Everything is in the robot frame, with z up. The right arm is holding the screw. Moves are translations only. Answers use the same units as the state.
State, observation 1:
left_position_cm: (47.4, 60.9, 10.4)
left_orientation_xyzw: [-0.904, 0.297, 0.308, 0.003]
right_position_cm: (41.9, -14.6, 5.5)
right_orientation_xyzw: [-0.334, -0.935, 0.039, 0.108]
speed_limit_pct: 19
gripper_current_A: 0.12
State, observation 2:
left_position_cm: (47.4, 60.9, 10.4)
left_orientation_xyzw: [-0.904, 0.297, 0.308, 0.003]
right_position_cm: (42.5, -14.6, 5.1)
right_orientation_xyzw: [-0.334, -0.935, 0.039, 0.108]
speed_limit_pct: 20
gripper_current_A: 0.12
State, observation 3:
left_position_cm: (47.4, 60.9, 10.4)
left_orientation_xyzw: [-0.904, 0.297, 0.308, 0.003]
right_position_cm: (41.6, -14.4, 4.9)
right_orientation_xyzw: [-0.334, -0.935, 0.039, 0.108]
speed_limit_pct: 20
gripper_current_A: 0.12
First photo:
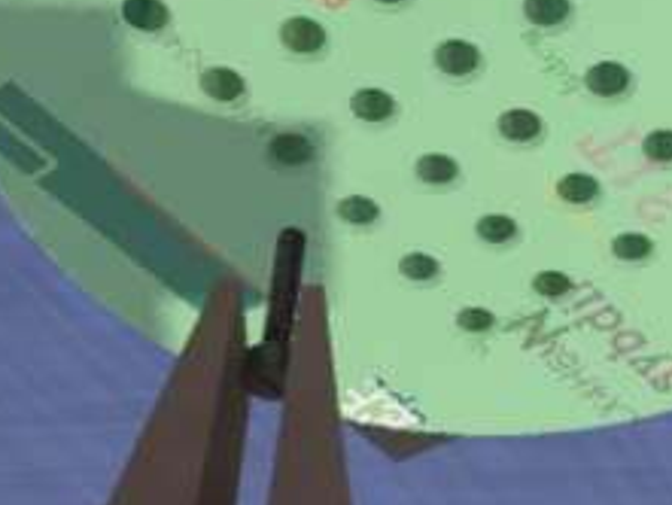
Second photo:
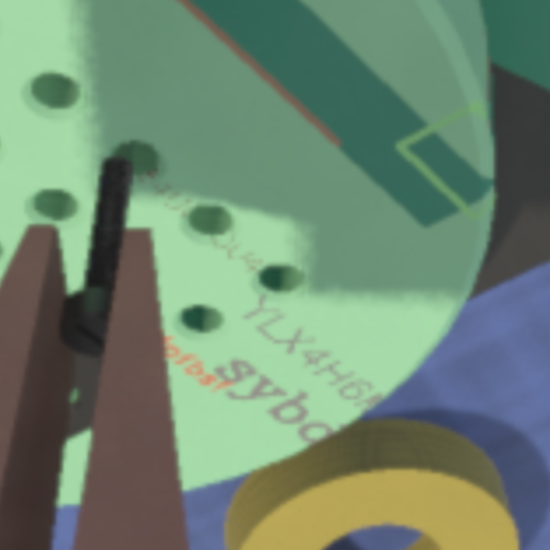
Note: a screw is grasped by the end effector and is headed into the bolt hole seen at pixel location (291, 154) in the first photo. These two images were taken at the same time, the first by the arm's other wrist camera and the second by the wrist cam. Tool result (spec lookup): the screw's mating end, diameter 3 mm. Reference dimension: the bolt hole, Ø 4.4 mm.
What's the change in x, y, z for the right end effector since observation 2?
(-0.9, 0.2, -0.2)

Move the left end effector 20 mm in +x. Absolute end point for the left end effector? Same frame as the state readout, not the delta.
(49.4, 60.9, 10.4)
